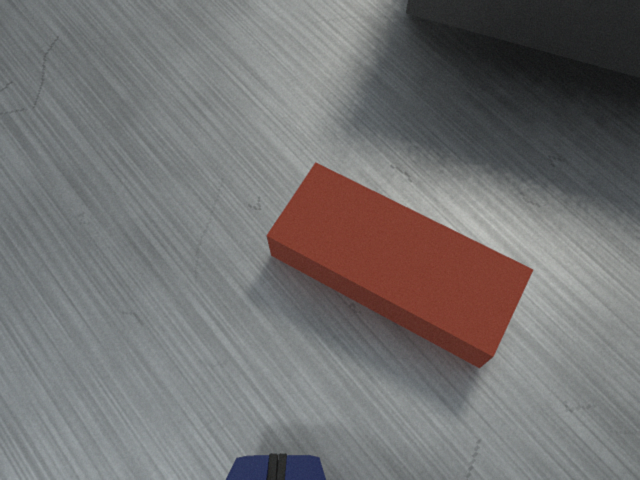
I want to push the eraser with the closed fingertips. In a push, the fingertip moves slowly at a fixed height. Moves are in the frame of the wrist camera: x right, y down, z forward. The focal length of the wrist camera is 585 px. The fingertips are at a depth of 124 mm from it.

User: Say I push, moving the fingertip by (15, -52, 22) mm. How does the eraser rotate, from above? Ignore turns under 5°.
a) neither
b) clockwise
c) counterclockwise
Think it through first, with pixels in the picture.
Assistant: The push goes from (279, 466) to (343, 225).
In the picture, it goes mostly up.
The center of mass is at (395, 262). Projected to the push's height, it's at (396, 258).
The push's line passes left of the center of mass.
Pushing up, left of the center of mass, turns it clockwise.
Answer: b

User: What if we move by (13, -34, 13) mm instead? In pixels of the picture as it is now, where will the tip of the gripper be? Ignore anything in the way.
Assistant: (336, 298)
